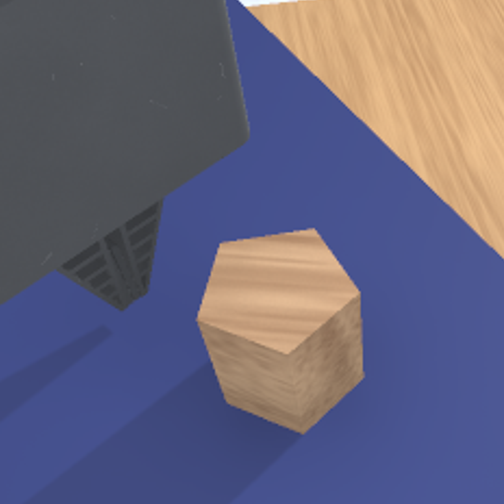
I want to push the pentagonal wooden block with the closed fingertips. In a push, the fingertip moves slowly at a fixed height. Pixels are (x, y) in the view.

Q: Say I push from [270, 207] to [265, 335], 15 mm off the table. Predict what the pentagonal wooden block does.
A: It slides, and turns counterclockwise by about 35° (seen from above).
